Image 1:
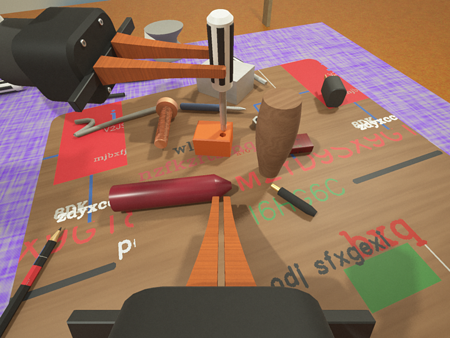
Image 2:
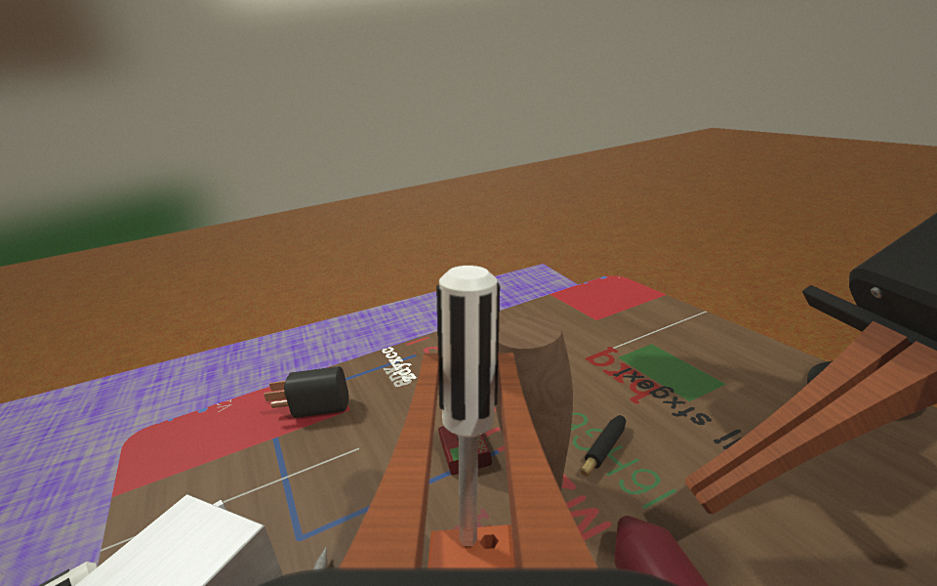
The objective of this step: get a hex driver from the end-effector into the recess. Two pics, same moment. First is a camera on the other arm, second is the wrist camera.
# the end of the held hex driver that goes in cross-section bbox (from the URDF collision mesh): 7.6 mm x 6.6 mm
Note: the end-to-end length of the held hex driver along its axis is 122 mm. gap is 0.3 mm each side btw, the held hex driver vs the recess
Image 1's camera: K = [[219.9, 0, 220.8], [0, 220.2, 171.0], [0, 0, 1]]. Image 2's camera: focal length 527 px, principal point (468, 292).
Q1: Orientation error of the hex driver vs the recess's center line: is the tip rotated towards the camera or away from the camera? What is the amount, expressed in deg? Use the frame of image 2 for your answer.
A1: 1° towards
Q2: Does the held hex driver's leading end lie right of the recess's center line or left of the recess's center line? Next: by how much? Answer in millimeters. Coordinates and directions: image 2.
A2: 9 mm left
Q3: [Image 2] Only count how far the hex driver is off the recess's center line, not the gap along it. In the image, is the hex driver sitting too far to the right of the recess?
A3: No
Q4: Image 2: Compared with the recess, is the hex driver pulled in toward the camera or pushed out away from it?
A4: Pushed out
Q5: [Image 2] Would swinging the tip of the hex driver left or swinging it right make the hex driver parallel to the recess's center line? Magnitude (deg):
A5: 7° right
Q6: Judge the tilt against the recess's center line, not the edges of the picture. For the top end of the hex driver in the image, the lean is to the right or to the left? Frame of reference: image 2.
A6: right
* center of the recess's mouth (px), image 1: (222, 134)
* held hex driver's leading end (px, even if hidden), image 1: (223, 128)
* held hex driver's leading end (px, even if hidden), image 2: (468, 540)
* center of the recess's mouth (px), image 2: (489, 541)
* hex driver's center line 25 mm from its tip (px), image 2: (468, 494)
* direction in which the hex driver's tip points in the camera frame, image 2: [0.00, 0.93, 0.37]
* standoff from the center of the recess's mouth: 2 mm
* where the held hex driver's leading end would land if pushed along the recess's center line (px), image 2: (468, 543)
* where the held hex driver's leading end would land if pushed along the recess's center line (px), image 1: (223, 129)
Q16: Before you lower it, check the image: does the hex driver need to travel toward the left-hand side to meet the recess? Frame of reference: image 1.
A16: Yes
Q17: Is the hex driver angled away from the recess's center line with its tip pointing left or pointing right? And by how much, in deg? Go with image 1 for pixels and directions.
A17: 1° left
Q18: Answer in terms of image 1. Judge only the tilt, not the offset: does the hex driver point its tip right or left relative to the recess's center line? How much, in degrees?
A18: 1° left
